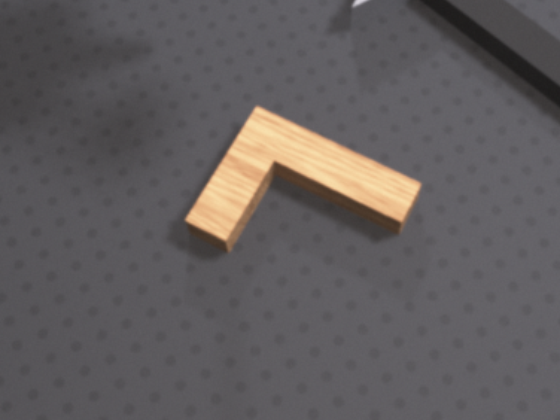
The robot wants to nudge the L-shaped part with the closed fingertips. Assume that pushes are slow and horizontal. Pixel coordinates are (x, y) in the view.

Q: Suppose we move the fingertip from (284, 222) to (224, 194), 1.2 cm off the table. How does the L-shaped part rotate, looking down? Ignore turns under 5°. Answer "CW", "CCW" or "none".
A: CW
